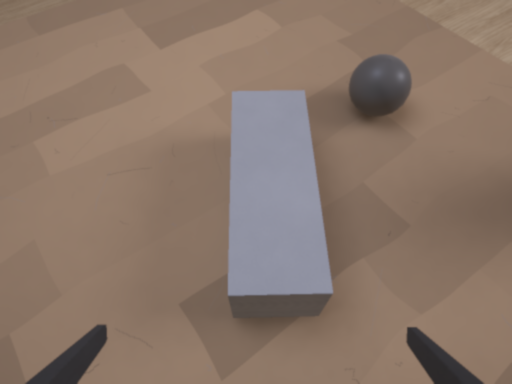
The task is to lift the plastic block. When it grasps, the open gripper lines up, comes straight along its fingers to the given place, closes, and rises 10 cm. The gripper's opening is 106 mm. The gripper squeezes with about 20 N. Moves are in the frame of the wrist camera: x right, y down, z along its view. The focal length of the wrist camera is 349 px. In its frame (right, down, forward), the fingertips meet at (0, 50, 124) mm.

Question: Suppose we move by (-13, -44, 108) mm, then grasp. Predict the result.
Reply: It's held firmly, and lifts cleanly.

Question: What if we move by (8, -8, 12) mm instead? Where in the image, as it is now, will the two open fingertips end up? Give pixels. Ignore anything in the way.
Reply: (140, 297) and (412, 299)

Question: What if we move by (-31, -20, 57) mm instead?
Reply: (93, 248) and (298, 250)

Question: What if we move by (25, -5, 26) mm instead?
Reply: (190, 295) and (439, 297)

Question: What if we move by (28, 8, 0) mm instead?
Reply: (184, 355) and (484, 357)

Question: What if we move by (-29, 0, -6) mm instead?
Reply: (14, 339) and (328, 341)

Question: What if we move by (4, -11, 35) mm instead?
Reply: (148, 277) and (381, 278)

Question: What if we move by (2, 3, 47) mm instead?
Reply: (152, 299) and (368, 300)
